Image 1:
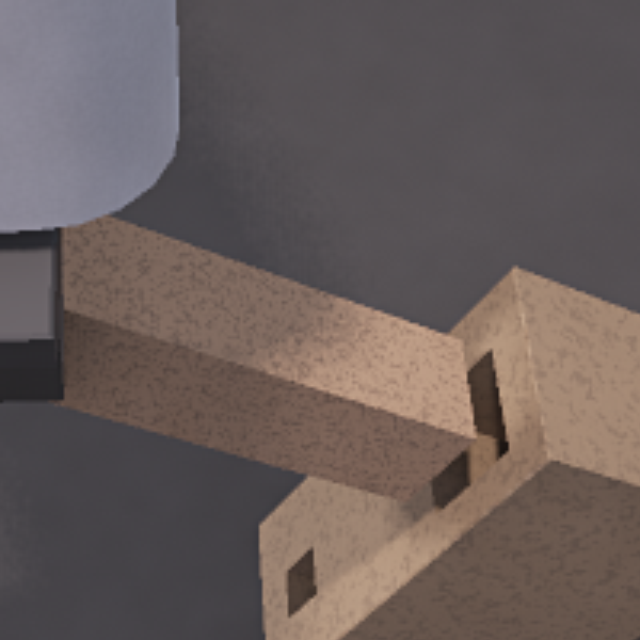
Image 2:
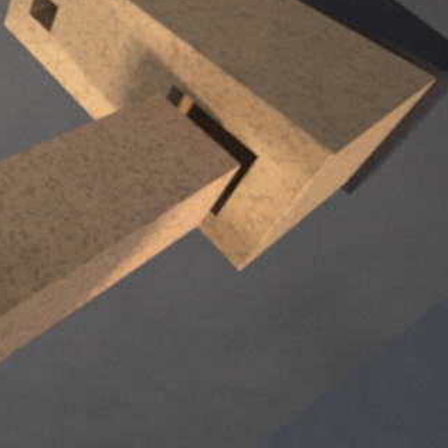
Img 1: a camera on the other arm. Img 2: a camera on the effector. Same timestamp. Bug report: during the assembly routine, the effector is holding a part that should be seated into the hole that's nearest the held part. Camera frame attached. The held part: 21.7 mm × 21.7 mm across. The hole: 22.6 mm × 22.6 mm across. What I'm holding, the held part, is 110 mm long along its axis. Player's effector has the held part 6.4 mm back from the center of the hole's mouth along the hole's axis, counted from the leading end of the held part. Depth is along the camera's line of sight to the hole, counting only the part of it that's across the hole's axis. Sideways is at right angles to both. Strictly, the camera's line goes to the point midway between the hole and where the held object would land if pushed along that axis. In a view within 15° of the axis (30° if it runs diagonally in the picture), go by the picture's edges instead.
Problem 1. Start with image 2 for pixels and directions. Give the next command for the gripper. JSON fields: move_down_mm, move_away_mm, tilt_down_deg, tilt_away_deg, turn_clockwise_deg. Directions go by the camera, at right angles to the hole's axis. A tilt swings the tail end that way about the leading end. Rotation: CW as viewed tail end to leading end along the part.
{"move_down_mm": 0.2, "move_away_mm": 0.3, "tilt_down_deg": 0, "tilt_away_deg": 1, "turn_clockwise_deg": 0}
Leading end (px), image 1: (433, 422)
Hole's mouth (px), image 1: (463, 432)
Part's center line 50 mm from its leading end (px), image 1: (181, 342)
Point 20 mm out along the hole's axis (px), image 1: (370, 403)
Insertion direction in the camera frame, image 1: [0.84, 0.23, 0.50]
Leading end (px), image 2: (178, 156)
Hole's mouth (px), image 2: (194, 149)
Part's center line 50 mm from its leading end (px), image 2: (19, 245)
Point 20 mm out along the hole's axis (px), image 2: (141, 178)
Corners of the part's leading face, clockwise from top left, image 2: (158, 92), (240, 164), (199, 223), (128, 150)
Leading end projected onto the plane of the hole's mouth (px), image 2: (194, 147)
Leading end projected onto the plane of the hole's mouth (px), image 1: (462, 430)
